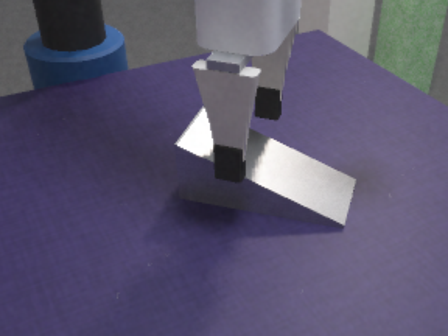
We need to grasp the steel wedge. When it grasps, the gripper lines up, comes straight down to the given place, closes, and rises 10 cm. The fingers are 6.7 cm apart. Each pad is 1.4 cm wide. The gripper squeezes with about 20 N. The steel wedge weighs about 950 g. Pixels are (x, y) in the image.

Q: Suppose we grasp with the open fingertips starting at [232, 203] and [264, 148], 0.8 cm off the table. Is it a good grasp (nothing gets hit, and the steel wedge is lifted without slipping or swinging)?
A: Yes.
